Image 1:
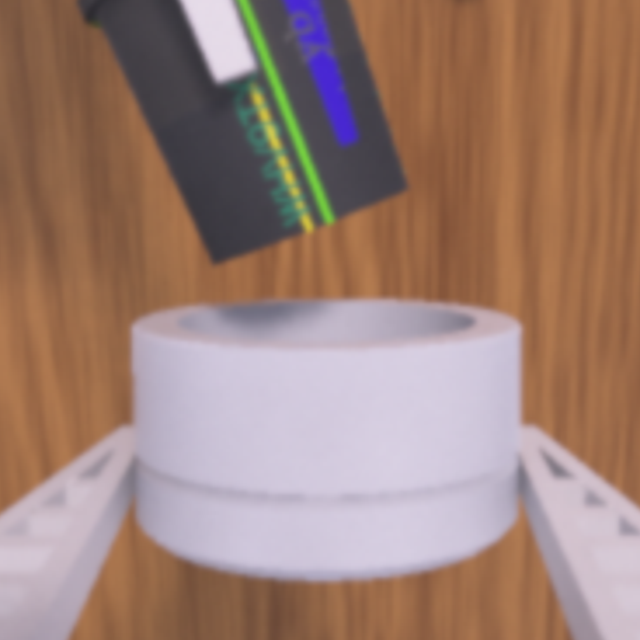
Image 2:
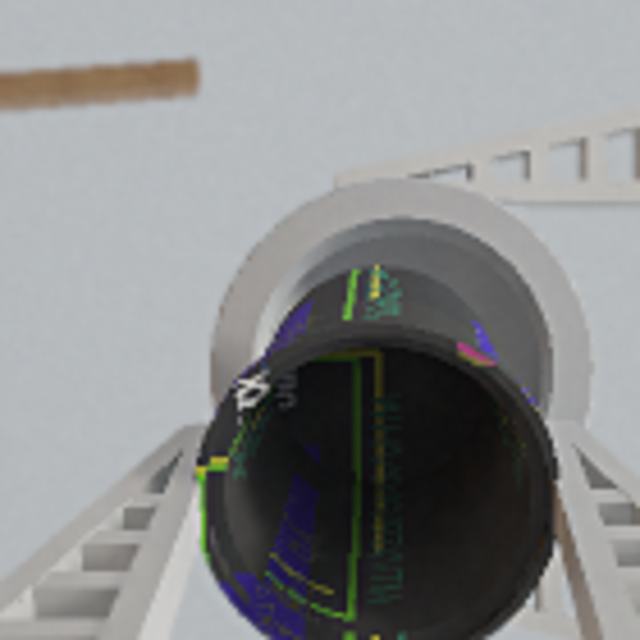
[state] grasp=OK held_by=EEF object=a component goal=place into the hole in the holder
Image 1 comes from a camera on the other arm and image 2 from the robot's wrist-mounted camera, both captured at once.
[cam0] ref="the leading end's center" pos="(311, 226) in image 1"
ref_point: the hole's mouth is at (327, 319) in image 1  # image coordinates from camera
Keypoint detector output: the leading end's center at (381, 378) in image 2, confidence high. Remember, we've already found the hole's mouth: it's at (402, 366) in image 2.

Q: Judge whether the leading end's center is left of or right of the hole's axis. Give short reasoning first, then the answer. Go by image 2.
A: Leading end at (381, 378), hole at (402, 366)
Gap along the axis ≈ 11.0 mm
Pushed straight in, it lands at (383, 383)
Its miss has a component of 19.5 px left
Scale that way ≈ 8.47 px/mm
Offset = 19.5 / 8.47 = 2.3 mm
Answer: Left

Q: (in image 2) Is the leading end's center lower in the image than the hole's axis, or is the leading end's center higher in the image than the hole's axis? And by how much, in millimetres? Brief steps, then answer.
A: Leading end at (381, 378), hole at (402, 366)
Gap along the axis ≈ 11.0 mm
Pushed straight in, it lands at (383, 383)
Its miss has a component of 16.9 px down in the image
Scale that way ≈ 8.53 px/mm
Offset = 16.9 / 8.53 = 2.0 mm
Answer: 2.0 mm lower

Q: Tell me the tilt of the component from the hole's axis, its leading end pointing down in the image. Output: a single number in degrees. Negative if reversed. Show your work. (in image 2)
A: Leading end at (381, 378)
30 mm back along its center line: (378, 484)
If it were straight, that would be at (376, 360)
The difference has a component of 123.3 px down in the image
At about 11.31 px/mm, that's 123.3 / 11.31 = 10.9 mm
Its tail end leans asin(10.9 / 30) = 21° that way, so its leading end points up in the image
Answer: -21
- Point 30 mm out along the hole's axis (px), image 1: (326, 66)
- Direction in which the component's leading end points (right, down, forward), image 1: [0.36, 0.93, 0.07]
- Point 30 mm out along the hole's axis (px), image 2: (402, 347)
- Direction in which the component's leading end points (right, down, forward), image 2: [0.01, -0.18, 0.98]
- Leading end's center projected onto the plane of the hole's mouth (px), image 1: (311, 316)

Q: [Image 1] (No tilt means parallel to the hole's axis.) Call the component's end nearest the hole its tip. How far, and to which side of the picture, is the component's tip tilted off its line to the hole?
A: 21° to the right

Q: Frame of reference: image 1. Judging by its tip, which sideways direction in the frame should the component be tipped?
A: Left
